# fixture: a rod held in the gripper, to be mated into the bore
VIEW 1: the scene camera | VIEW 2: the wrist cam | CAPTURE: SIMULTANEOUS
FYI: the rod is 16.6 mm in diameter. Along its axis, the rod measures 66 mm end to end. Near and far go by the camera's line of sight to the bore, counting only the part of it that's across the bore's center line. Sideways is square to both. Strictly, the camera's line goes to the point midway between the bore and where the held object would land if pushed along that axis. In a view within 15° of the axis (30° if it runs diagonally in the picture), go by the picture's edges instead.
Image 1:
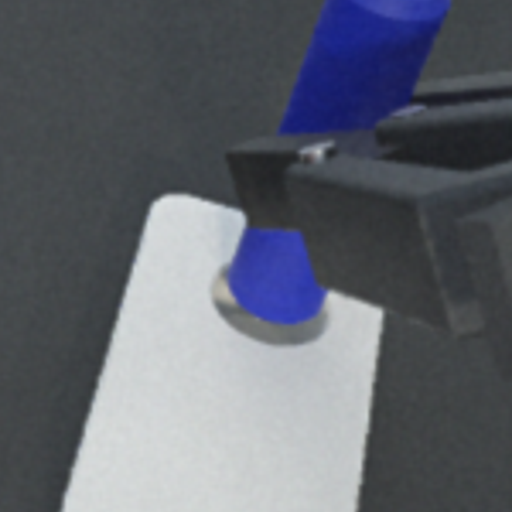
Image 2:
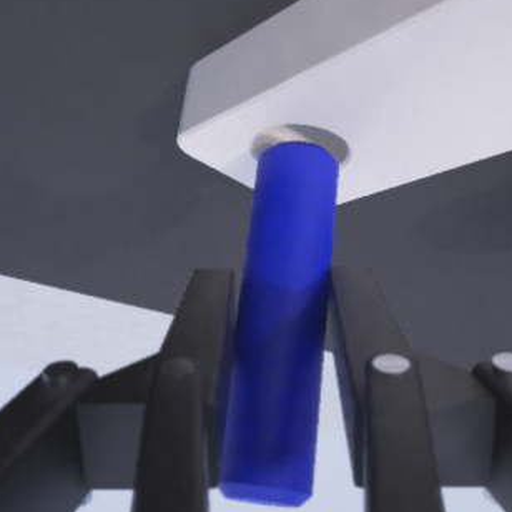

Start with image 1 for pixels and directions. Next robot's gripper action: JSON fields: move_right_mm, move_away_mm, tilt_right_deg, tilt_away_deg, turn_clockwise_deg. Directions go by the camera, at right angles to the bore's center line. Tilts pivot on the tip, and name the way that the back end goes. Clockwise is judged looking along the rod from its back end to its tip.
{"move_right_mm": 0.1, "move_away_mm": -0.1, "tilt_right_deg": 0, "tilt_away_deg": 0, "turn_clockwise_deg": 0}
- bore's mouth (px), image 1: [270, 301]
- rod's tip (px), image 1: [272, 296]
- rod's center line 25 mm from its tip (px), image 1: [314, 186]
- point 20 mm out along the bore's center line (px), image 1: [304, 214]
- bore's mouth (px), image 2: [300, 151]
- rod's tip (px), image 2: [299, 156]
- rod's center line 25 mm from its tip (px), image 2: [286, 271]
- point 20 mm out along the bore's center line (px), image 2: [290, 242]
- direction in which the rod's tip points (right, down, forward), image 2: [0.12, -0.90, 0.41]
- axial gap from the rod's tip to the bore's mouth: 1.0 mm
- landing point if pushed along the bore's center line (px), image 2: [299, 152]
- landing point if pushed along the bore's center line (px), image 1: [270, 300]
